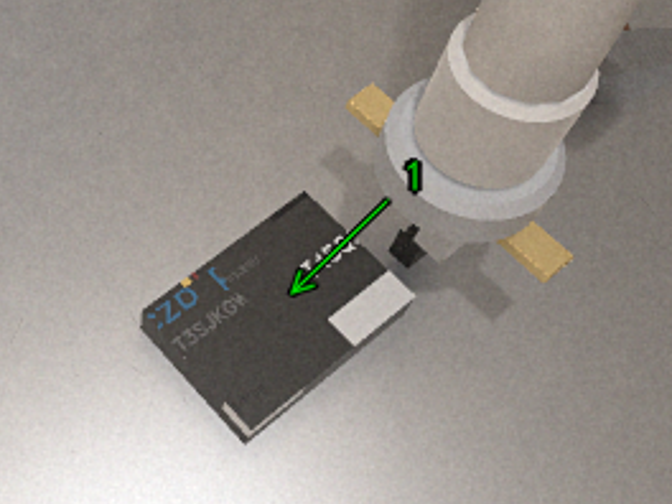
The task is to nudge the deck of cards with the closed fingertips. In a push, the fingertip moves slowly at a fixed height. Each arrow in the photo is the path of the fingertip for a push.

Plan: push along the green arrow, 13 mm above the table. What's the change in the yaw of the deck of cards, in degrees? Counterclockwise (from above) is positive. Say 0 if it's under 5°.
0
